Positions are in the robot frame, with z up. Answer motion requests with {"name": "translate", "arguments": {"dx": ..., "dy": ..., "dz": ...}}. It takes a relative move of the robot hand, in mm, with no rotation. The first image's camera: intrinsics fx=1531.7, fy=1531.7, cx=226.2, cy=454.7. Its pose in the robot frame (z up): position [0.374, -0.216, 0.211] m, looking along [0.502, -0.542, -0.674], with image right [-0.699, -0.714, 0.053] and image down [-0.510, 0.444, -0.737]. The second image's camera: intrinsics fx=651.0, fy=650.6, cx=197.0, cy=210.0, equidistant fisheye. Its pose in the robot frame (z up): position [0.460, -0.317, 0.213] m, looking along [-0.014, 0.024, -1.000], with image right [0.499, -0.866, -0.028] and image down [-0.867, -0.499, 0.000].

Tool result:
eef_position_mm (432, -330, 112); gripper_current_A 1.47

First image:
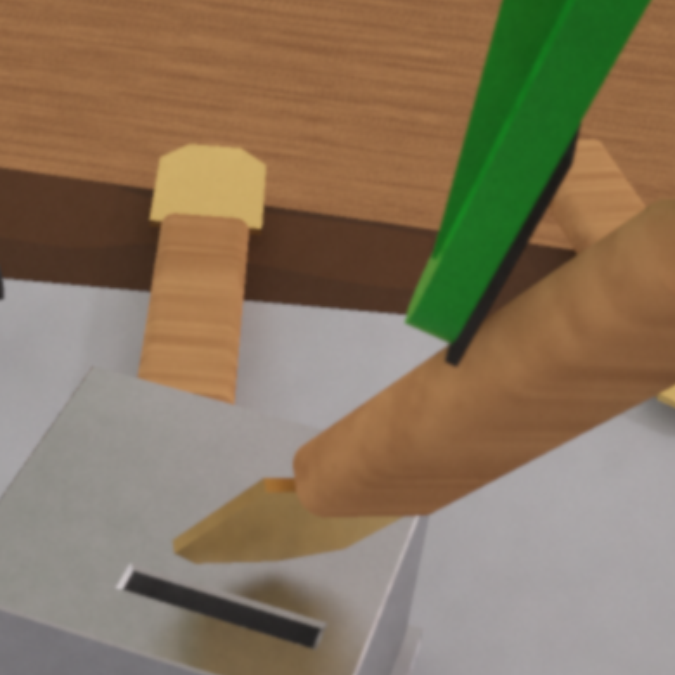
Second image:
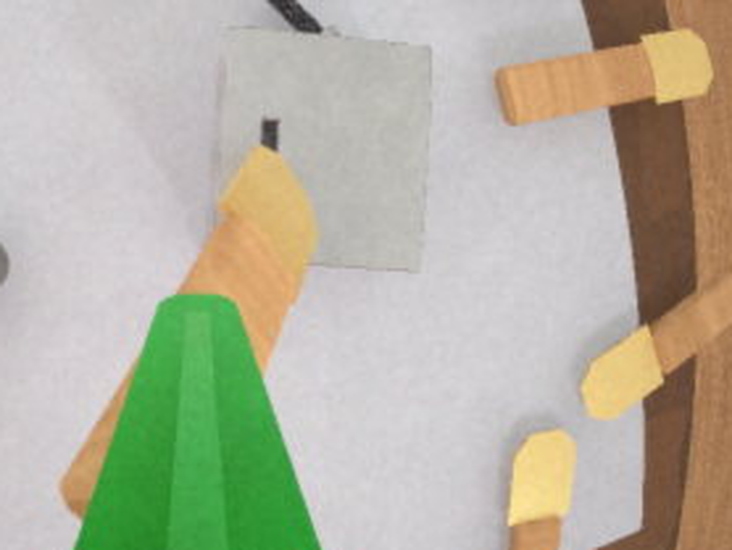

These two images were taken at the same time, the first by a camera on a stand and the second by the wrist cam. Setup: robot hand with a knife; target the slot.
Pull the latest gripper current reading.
1.47 A
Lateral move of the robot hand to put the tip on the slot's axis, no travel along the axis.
{"name": "translate", "arguments": {"dx": -3, "dy": 6, "dz": 0}}
